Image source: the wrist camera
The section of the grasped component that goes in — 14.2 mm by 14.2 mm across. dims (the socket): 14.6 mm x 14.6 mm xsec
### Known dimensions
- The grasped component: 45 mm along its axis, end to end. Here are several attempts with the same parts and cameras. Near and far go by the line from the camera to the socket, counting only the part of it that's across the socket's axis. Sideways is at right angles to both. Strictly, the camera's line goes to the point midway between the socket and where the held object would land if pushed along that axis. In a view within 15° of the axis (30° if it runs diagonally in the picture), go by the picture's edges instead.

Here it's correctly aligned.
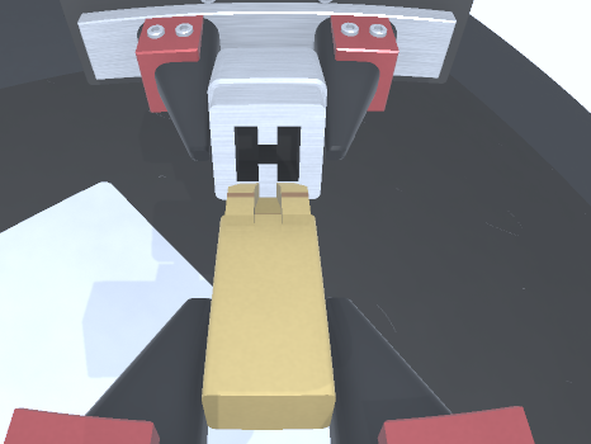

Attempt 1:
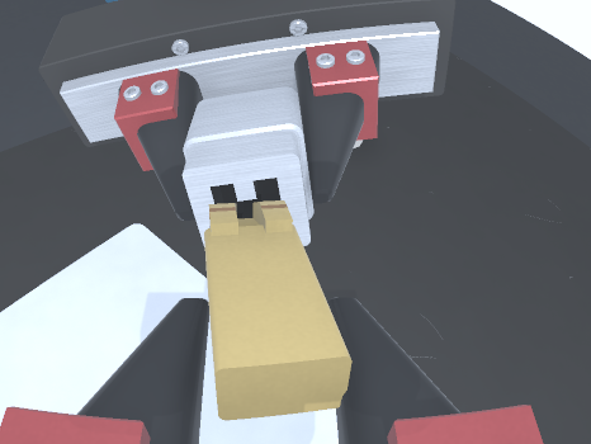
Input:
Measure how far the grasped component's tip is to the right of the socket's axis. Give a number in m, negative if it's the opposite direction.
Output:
-0.0007
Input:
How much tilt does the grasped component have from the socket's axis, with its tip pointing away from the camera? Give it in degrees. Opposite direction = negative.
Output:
11
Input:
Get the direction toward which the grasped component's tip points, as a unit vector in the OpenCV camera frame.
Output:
[-0.14, -0.44, 0.89]

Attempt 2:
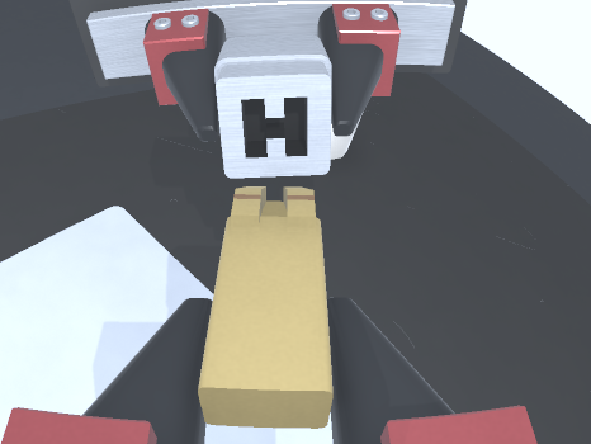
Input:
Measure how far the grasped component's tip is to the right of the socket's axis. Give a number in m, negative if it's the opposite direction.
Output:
-0.0006
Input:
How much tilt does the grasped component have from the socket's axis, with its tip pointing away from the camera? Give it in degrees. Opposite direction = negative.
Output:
-2
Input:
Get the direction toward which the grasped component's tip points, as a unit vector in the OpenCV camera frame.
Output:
[0.04, -0.59, 0.81]

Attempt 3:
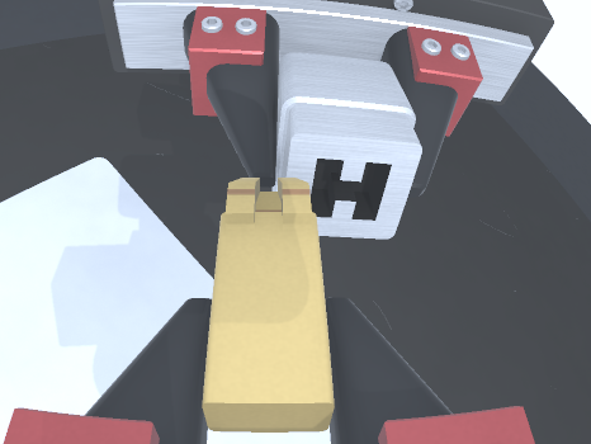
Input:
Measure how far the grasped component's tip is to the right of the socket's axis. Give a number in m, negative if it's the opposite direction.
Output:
-0.0156
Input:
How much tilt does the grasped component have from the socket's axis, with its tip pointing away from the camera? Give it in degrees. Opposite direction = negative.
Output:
0
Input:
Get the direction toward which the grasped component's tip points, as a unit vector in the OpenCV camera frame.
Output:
[0.00, -0.67, 0.74]

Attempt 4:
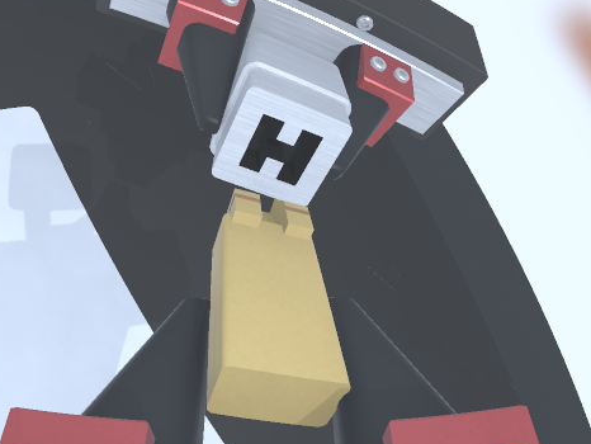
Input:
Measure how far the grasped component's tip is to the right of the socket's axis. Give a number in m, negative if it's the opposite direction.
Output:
-0.0046
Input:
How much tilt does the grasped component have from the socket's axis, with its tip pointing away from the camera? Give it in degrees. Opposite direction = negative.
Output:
9
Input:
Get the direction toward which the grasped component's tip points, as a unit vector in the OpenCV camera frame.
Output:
[-0.07, -0.51, 0.86]

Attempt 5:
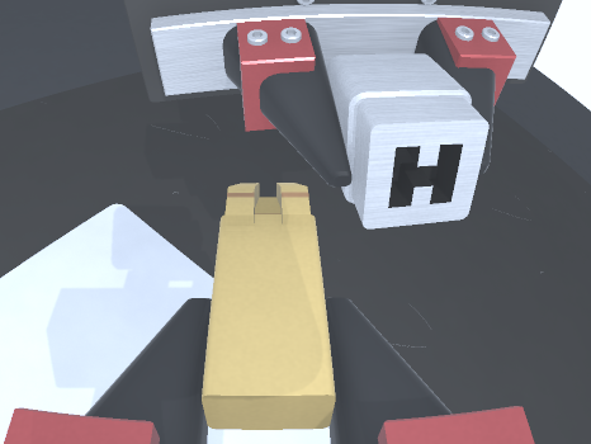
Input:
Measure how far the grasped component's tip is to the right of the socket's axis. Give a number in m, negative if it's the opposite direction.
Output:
-0.0314
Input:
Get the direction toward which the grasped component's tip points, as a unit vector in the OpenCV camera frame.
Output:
[0.00, -0.63, 0.78]

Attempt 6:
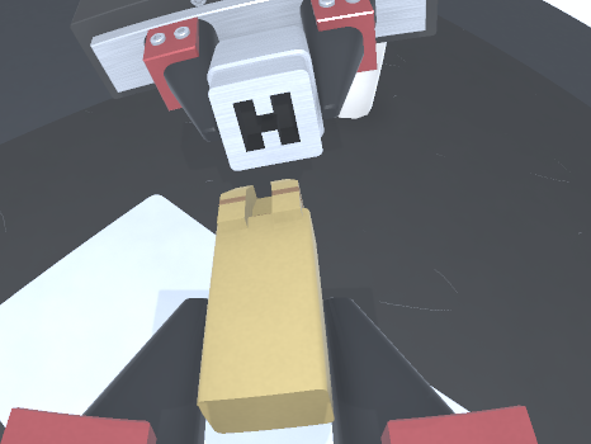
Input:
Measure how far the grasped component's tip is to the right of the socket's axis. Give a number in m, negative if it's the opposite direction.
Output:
0.0000
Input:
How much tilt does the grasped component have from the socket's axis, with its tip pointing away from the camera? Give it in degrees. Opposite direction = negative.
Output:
0
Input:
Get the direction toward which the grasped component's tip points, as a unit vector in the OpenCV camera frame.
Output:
[0.00, -0.63, 0.78]

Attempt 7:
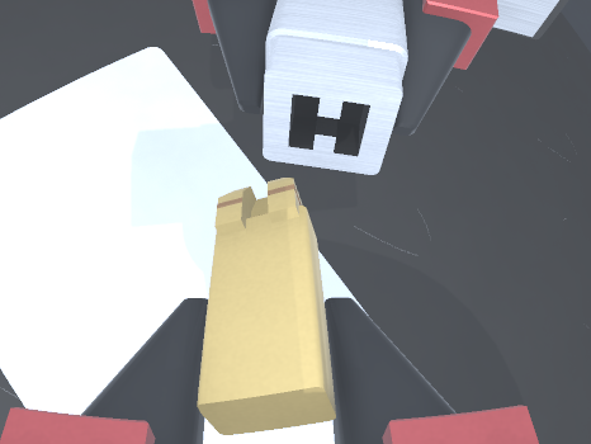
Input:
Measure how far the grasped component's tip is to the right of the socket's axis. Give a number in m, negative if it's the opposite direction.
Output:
-0.0092
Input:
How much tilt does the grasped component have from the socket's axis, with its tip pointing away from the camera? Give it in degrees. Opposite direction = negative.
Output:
18
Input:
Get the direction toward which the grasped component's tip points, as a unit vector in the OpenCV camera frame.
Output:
[0.00, -0.63, 0.78]
